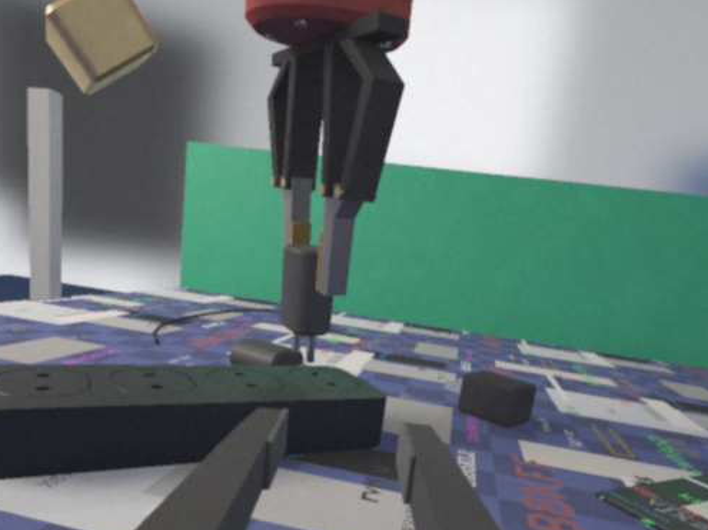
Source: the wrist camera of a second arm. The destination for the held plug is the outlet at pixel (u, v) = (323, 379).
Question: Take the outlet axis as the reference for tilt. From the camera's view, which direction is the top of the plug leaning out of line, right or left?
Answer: Left
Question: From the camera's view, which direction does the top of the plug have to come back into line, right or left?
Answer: Right
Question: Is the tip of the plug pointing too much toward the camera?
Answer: No
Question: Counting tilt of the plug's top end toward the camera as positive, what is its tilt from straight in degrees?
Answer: 5°
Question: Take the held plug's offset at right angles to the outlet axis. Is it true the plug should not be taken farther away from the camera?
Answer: Yes
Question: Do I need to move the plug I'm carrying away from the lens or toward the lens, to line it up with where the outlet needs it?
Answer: I need to move it toward the lens.
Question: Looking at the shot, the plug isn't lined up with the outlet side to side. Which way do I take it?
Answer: Right
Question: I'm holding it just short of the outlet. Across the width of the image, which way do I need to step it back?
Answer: To the right.
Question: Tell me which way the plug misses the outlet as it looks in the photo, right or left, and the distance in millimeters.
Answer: Left, 12.1 millimeters
